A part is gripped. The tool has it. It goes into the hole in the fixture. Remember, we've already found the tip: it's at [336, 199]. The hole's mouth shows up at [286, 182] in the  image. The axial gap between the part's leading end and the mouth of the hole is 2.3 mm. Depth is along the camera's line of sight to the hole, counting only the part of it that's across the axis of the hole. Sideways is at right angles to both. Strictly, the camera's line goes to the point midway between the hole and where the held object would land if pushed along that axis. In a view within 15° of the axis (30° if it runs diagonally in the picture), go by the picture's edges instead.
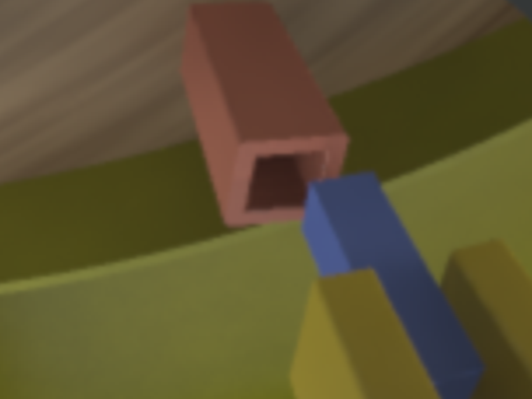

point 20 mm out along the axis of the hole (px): [325, 275]
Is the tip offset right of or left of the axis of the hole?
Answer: right
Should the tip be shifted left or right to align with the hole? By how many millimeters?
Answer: left, 5.3 mm
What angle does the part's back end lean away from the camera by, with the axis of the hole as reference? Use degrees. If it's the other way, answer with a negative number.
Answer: 1
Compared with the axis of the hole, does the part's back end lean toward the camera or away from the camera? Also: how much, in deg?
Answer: away, 1 degree
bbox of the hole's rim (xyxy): [244, 150, 328, 212]
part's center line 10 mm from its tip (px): [358, 243]
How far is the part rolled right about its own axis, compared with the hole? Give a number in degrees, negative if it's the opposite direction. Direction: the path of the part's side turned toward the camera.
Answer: -3
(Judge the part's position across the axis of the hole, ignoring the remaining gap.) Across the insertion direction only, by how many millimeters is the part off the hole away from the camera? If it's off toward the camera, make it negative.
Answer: +5.4 mm
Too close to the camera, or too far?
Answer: Too far.
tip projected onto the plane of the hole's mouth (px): [331, 189]
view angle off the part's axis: 46 degrees
